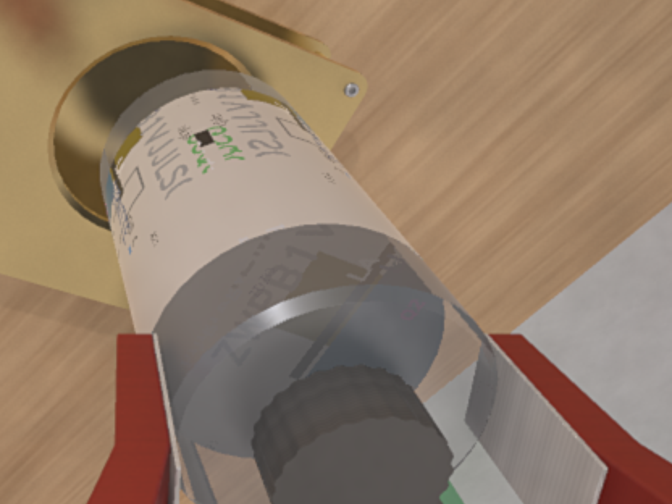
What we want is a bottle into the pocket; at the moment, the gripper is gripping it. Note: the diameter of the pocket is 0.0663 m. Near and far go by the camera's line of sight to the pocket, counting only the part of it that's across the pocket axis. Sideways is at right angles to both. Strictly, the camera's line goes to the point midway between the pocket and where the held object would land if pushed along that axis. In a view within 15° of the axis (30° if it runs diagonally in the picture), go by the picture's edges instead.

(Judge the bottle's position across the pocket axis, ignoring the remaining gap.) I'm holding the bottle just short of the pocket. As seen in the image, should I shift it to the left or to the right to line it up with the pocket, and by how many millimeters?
To the left, 9 mm

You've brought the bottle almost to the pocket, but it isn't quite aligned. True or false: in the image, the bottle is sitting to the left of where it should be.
False

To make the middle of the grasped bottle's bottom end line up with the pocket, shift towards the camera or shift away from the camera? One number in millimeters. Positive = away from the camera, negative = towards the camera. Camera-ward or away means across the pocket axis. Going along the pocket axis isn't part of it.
-7

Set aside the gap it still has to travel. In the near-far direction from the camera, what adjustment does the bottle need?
Move it nearer the camera.

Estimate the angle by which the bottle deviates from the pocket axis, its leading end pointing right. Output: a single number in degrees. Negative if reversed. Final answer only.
1
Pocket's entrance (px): (159, 143)
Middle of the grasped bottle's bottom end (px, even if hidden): (201, 164)
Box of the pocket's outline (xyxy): [54, 42, 261, 231]
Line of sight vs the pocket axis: 29 degrees
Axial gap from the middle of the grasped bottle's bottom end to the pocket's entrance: 10 mm
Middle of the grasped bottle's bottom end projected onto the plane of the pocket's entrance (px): (193, 149)
